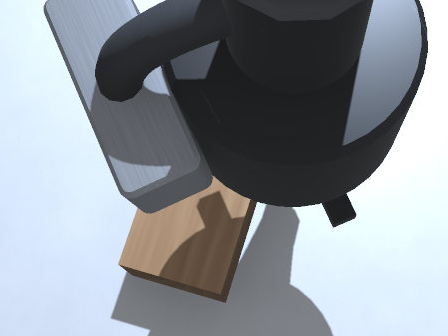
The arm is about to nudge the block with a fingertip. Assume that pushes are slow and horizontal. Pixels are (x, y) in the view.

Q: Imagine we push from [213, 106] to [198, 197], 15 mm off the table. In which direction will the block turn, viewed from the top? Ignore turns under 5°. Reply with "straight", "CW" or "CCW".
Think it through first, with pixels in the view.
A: In the view, it goes mostly down.
The center of mass is at [192, 227].
The push's line passes through the center of mass.
Pushing down, through the center of mass, slides it with almost no turn.
Answer: straight
